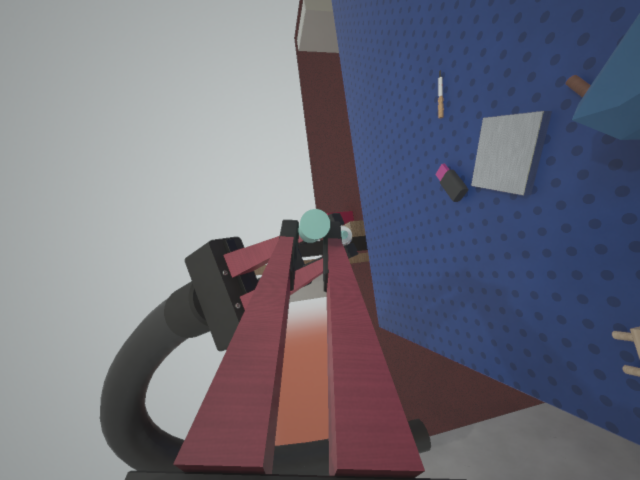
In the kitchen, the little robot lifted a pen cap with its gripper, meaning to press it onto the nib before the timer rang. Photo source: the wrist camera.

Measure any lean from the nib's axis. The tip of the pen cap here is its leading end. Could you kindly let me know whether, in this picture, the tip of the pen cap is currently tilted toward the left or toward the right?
The tip is tilted toward the left.

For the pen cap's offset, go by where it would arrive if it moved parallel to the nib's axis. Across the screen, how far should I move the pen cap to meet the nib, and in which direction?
24.2 mm to the right

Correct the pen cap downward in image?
Yes

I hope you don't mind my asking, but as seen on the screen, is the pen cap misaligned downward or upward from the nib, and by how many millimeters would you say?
Upward, 1.5 mm

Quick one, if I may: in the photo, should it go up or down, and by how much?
Down, 1.5 mm
